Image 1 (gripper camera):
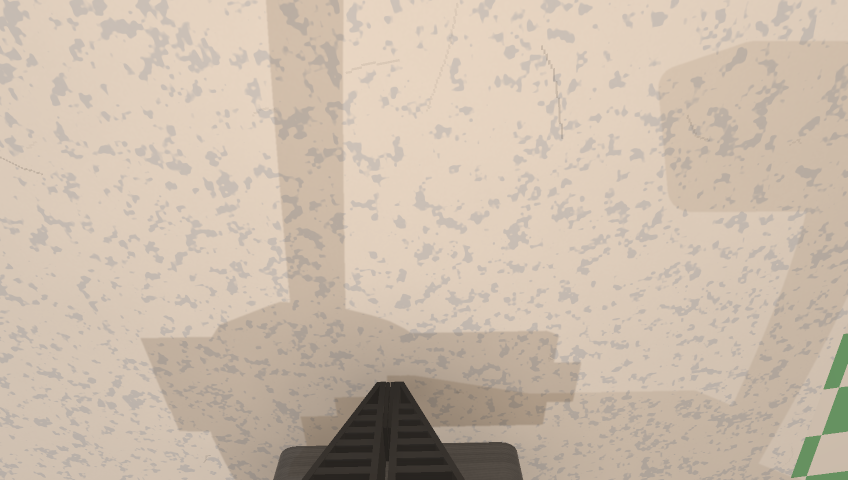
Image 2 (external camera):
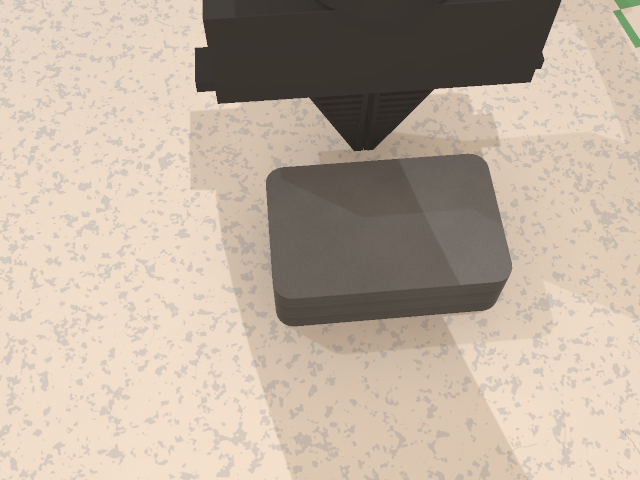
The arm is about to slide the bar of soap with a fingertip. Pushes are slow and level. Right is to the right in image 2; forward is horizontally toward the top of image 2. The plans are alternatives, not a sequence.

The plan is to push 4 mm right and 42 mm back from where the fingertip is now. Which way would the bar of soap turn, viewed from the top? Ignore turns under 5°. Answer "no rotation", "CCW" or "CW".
no rotation

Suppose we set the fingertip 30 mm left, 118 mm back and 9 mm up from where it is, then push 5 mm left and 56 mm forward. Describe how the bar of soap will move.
It slides, and turns clockwise by about 30° (seen from above).

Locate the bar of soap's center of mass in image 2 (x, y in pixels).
(382, 238)

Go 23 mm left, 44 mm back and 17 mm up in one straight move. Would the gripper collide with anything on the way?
Yes

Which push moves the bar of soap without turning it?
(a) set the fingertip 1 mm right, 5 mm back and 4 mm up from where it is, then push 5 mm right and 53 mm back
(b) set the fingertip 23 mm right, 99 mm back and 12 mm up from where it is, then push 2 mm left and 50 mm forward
(a)

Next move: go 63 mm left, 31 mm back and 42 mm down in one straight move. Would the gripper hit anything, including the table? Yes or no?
Yes

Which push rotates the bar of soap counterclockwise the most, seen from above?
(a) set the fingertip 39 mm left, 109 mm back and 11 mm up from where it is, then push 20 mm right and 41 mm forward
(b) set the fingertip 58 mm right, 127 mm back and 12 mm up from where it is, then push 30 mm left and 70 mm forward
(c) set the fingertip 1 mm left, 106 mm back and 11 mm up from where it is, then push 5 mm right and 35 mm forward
(b)

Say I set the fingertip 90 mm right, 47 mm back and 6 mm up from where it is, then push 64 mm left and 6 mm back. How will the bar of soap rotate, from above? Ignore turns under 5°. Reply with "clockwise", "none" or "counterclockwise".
none

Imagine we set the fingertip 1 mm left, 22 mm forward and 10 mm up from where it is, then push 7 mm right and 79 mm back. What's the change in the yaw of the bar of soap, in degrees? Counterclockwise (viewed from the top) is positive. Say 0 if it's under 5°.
0

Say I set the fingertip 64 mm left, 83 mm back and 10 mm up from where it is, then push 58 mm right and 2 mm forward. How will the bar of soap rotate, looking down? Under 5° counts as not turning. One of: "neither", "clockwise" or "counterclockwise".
counterclockwise

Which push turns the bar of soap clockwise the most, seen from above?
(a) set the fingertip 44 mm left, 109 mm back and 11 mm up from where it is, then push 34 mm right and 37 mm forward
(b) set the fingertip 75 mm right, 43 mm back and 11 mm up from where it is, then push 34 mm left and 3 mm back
(a)

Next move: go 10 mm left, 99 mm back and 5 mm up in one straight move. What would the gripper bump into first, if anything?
The bar of soap

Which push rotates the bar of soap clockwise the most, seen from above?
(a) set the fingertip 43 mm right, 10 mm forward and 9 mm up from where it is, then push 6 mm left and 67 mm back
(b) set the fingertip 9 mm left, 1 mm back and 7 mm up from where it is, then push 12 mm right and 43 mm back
(a)
